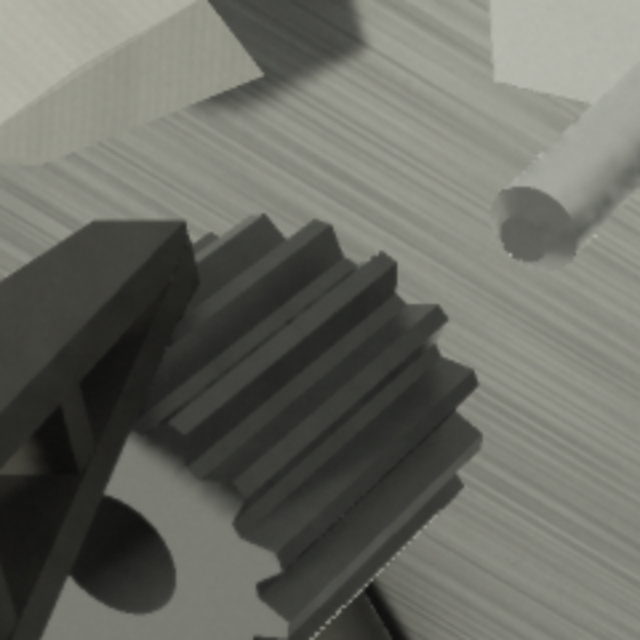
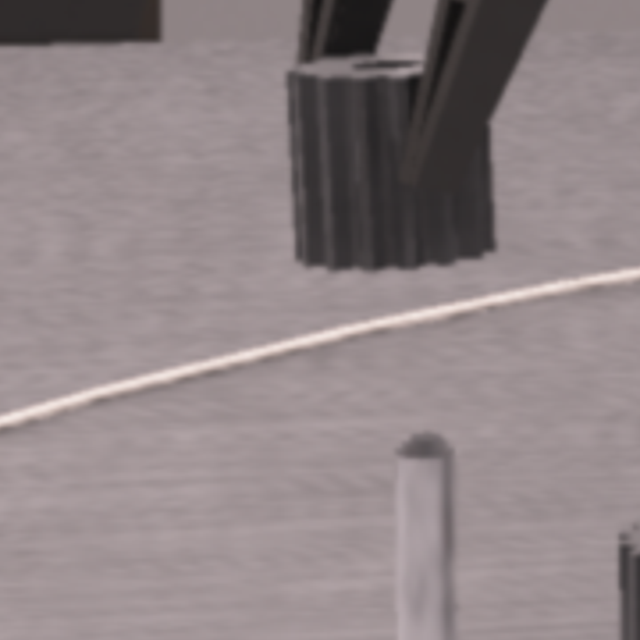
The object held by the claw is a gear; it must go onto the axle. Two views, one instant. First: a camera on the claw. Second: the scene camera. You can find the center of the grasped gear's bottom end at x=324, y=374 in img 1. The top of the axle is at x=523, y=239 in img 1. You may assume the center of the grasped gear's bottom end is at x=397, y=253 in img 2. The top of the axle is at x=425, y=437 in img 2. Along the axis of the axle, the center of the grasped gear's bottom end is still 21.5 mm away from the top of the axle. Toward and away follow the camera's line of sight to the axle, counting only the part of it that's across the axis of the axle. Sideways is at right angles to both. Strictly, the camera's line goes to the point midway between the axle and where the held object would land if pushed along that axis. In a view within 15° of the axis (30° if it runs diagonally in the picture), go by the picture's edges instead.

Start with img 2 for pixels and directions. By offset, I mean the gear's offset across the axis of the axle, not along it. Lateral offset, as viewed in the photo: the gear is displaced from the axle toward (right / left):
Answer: Left

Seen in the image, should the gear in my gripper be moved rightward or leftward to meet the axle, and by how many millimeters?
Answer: Rightward, 3.0 mm

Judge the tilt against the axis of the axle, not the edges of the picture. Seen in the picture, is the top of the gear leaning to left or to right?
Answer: left

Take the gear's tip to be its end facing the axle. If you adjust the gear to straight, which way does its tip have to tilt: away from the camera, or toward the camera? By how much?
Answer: Away from the camera, 3 degrees
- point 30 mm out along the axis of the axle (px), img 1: x=290, y=474
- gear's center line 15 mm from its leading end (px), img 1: x=184, y=493
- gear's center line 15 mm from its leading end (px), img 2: x=390, y=123
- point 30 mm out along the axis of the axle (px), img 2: x=422, y=180
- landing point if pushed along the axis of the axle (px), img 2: x=399, y=437
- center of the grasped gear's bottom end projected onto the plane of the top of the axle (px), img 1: x=489, y=215
